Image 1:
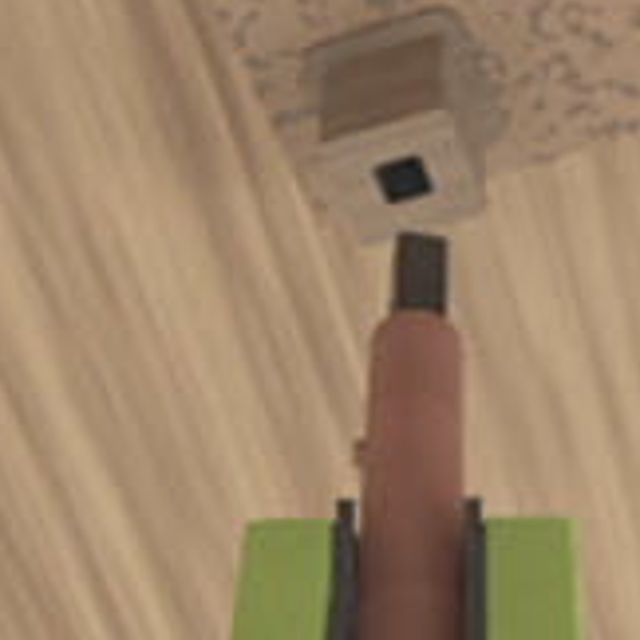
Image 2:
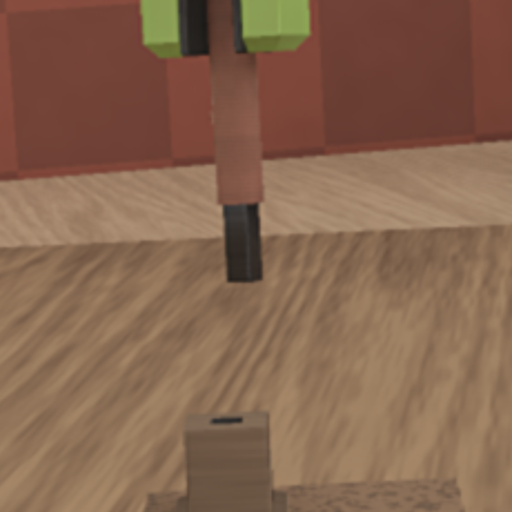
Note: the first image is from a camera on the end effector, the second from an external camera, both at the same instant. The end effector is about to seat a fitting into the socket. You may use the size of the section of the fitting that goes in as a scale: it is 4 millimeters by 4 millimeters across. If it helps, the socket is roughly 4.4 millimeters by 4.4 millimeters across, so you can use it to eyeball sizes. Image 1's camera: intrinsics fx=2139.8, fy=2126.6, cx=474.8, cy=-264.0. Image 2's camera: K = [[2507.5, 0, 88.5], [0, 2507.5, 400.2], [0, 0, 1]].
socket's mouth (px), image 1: (403, 180)
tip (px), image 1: (419, 254)
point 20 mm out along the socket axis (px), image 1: (402, 337)
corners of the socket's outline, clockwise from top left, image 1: (370, 167), (419, 152), (436, 192), (387, 207)
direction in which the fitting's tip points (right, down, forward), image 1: [-0.01, -0.36, 0.93]
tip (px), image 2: (244, 281)
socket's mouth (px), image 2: (226, 420)
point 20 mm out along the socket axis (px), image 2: (218, 278)
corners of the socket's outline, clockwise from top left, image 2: (211, 418), (242, 416), (242, 423), (210, 424)
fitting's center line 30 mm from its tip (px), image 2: (233, 65)
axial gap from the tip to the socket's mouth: 18.5 mm
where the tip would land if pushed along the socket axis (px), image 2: (252, 411)
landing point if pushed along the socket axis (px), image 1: (418, 114)

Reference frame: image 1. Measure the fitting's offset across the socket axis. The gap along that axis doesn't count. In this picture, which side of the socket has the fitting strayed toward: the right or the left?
It has strayed toward the right.

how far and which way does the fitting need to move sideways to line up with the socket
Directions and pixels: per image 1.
1.3 mm left

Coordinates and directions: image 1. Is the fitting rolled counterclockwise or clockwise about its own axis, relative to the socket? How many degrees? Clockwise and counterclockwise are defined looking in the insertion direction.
clockwise, 29 degrees

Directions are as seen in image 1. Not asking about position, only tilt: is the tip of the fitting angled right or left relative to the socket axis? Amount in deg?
right, 1 degree

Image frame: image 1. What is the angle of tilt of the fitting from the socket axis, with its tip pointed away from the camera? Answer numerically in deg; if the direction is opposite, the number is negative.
+3

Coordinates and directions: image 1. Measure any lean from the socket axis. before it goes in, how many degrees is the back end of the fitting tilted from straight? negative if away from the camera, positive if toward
+3°

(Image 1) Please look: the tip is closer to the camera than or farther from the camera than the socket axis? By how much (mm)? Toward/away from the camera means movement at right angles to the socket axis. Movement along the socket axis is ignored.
closer, 6.7 mm

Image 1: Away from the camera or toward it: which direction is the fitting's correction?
Away from the camera.
